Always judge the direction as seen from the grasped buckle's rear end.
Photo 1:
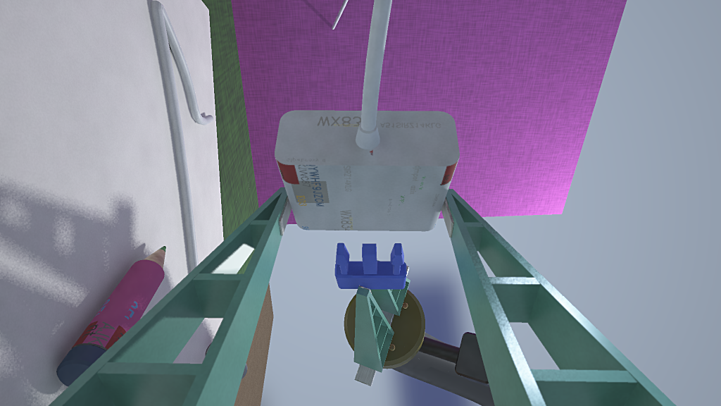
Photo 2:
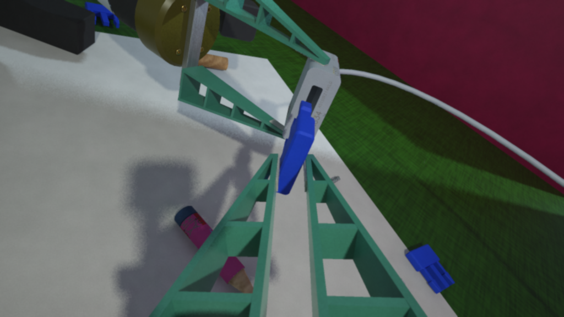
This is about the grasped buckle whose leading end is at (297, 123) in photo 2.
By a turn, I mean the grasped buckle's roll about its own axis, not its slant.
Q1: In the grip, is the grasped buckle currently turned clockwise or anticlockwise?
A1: Clockwise

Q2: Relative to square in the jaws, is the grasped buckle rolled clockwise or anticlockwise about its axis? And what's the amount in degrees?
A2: Clockwise, 19 degrees
